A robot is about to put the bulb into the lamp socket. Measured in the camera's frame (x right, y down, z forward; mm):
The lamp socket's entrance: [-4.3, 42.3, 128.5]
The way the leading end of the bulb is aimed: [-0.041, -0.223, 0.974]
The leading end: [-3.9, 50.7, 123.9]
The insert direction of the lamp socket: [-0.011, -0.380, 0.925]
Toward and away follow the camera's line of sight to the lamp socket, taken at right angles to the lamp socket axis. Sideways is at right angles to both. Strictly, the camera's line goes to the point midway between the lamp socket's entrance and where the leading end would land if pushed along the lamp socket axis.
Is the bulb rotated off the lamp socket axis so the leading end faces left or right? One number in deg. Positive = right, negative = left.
-1

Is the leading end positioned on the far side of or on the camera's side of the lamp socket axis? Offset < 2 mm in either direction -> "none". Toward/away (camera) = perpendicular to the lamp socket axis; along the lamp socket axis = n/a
Far side

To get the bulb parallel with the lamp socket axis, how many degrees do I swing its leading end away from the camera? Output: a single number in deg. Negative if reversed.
-10

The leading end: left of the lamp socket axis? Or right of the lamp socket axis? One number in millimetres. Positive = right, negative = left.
0.5
